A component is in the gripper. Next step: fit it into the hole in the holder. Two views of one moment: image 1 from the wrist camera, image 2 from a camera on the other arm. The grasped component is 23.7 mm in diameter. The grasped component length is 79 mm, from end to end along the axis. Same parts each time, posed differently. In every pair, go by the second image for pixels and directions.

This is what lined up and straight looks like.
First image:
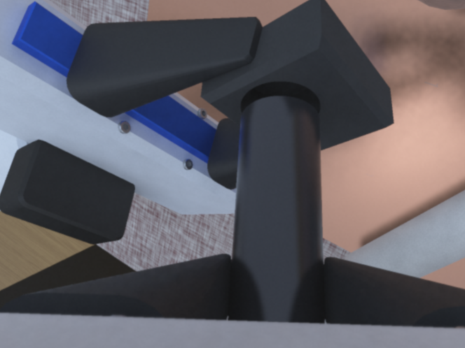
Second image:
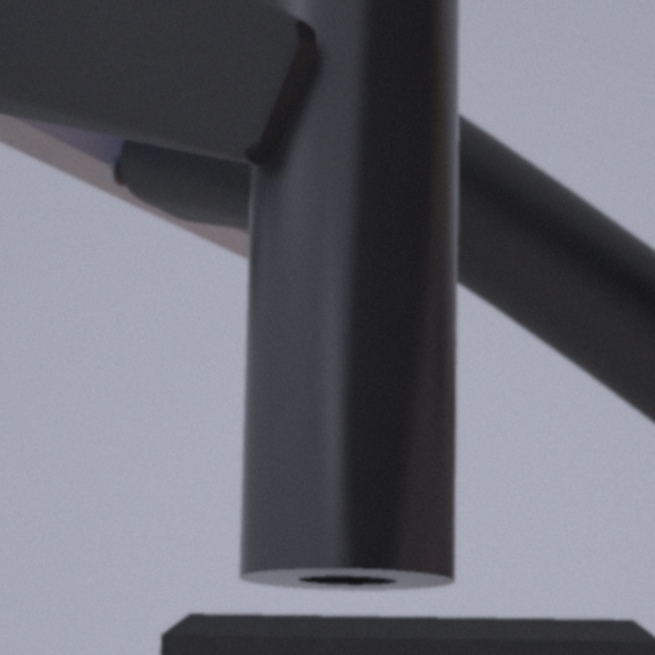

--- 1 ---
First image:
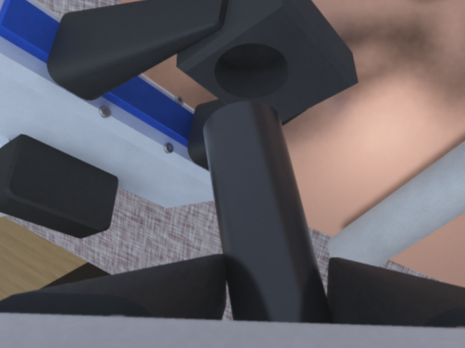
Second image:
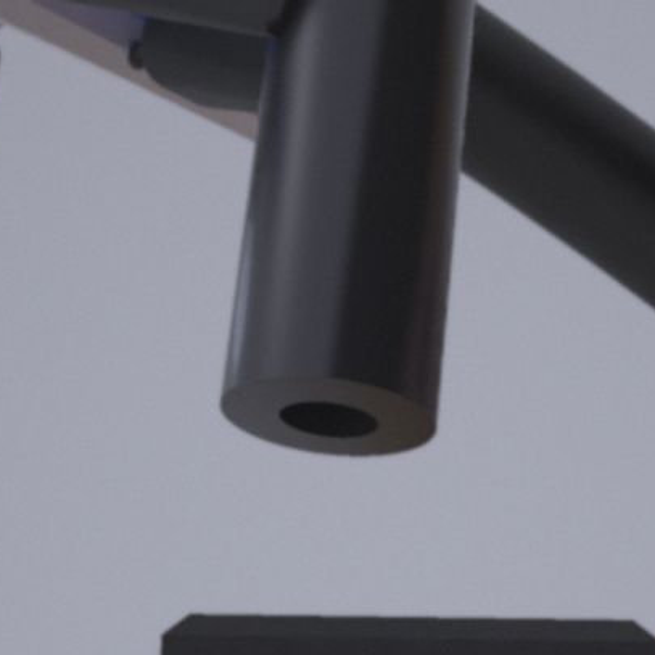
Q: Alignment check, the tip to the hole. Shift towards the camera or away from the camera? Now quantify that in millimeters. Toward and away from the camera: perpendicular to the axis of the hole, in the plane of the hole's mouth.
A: 3.0 mm away

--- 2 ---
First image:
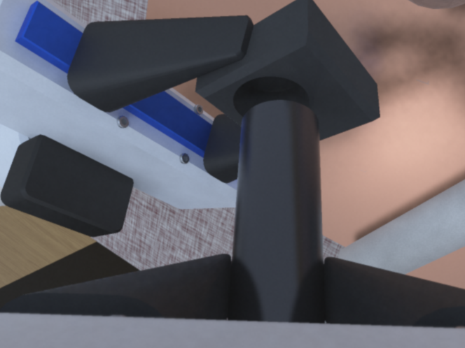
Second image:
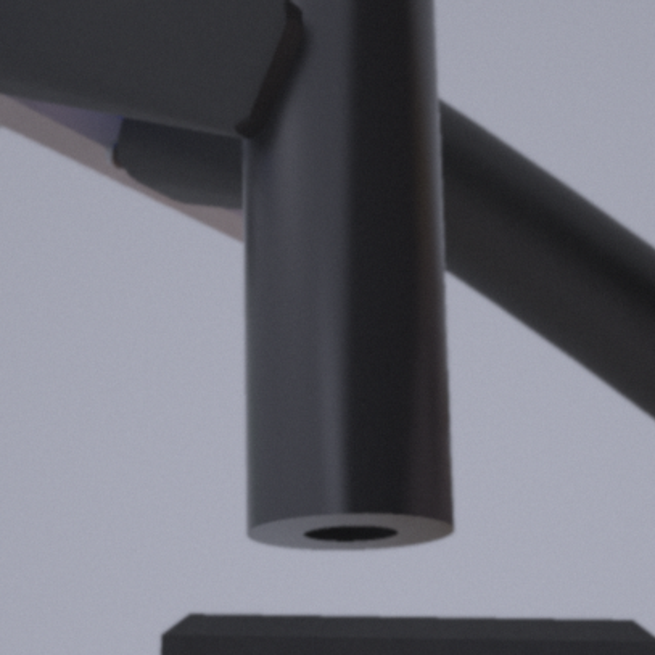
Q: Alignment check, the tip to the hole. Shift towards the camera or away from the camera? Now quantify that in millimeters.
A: 3.6 mm towards

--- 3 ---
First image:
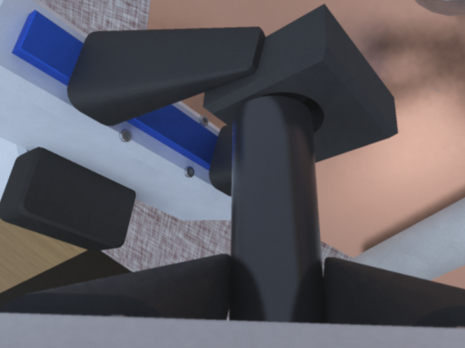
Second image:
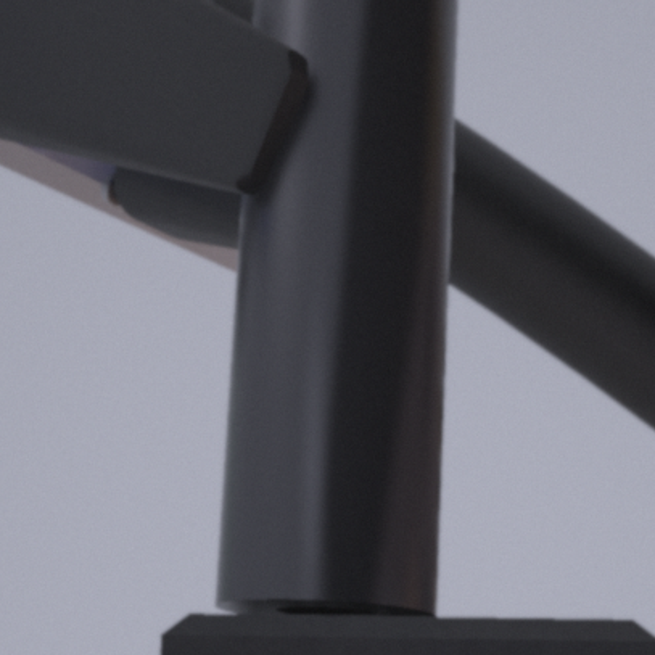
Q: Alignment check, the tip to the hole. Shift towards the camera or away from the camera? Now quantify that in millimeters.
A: 2.4 mm away

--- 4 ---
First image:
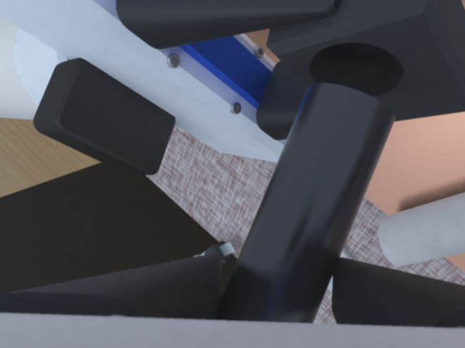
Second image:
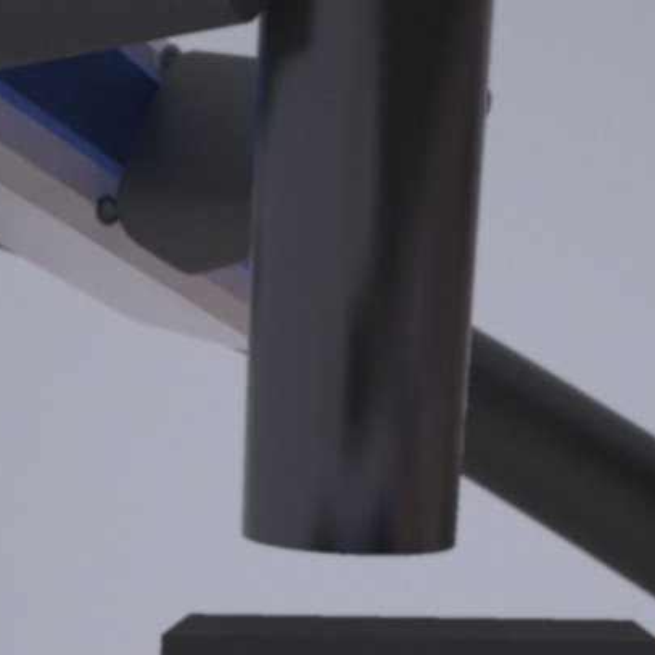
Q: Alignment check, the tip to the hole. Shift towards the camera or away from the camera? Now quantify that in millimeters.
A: 0.0 mm
